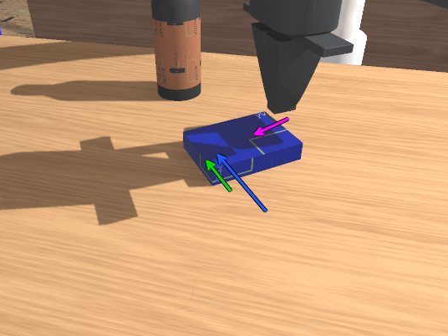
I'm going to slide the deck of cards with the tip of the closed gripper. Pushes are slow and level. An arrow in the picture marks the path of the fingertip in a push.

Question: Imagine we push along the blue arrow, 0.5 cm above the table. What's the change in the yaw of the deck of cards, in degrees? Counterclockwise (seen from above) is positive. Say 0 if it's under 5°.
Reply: -31
